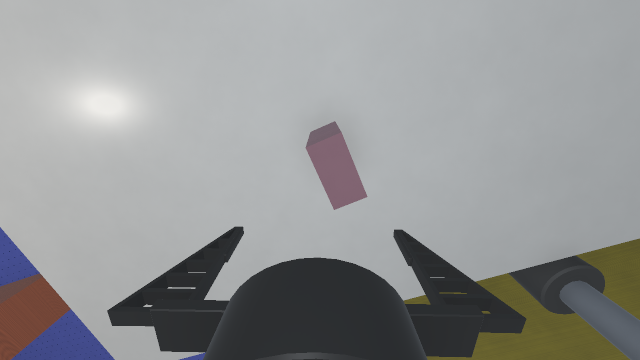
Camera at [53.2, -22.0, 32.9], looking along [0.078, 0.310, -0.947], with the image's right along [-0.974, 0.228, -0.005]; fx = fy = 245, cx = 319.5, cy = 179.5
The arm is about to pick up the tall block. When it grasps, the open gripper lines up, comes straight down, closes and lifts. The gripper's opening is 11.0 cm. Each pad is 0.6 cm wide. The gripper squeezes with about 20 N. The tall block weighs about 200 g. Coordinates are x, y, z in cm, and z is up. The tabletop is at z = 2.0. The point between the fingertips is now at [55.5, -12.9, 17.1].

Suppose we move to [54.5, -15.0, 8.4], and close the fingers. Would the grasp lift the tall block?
Yes

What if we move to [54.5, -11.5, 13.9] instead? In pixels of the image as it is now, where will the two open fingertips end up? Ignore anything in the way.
[271, 222] and [397, 225]

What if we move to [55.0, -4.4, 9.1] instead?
[292, 256] and [388, 258]

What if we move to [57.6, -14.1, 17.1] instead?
[211, 220] and [363, 223]

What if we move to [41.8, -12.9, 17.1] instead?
[432, 190] and [591, 193]
